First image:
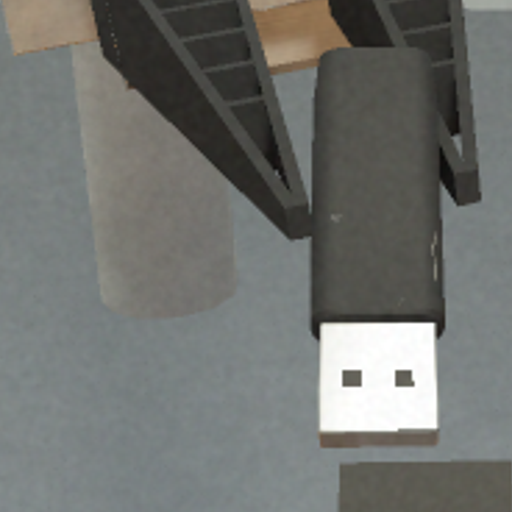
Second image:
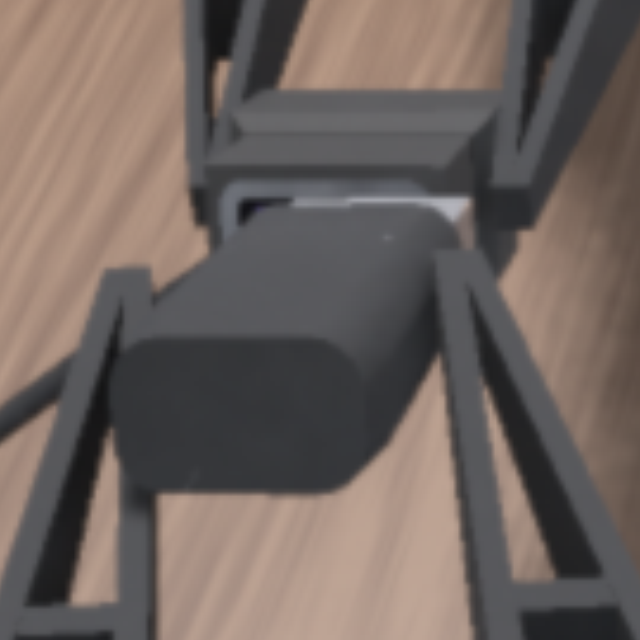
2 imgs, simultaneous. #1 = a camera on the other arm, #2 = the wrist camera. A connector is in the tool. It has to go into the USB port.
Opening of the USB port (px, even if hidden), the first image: (425, 477)
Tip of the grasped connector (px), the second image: (383, 231)
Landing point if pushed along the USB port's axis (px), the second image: (392, 221)
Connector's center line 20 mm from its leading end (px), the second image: (329, 299)
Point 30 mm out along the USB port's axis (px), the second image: (226, 336)
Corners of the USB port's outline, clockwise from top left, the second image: (237, 197), (414, 198), (417, 269), (239, 267)
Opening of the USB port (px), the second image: (326, 233)
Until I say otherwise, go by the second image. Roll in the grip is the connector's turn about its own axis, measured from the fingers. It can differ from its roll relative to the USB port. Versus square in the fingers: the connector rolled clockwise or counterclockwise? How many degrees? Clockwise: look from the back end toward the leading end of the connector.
0.0°
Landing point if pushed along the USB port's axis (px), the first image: (379, 475)
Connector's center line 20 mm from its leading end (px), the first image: (377, 262)
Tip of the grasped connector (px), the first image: (378, 439)
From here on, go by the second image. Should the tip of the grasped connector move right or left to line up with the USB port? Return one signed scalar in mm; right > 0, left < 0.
-5
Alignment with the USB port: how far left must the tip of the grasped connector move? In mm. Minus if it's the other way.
+5
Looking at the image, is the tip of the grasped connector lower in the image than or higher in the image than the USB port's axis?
Higher
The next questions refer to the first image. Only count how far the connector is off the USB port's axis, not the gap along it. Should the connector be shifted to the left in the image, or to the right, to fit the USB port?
It should be shifted to the right.
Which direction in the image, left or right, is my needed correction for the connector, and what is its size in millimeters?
Right, 5 mm
